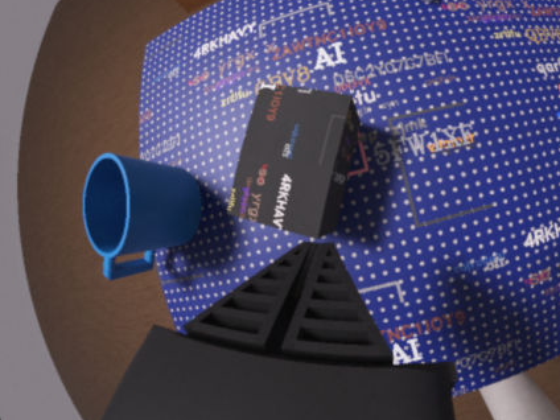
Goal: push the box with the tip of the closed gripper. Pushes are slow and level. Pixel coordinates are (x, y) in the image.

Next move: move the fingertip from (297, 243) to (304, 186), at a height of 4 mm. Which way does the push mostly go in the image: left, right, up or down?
up

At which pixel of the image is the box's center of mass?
(299, 162)

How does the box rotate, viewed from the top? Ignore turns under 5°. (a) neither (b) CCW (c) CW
a
